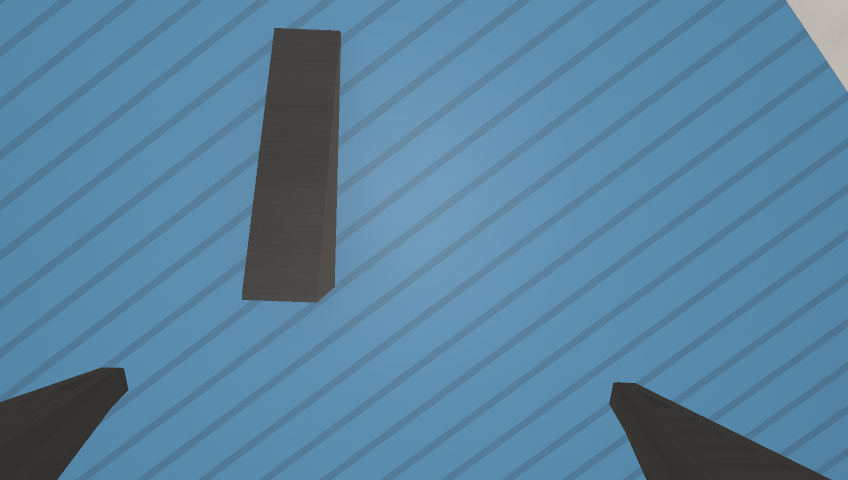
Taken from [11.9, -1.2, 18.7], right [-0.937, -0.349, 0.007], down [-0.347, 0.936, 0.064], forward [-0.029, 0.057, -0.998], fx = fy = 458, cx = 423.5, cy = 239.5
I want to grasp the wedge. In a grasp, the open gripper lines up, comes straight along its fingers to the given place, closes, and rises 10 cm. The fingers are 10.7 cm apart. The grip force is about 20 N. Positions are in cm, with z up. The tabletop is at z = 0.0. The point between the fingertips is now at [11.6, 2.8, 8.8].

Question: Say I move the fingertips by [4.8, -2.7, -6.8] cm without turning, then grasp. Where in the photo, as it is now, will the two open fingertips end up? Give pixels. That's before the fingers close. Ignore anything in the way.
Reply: [143, 197] and [438, 207]

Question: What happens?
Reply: It's held firmly, and lifts cleanly.

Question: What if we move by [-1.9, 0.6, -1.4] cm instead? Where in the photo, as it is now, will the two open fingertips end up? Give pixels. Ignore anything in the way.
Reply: [225, 404] and [648, 416]

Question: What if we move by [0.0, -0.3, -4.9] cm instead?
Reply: [225, 316] and [552, 326]
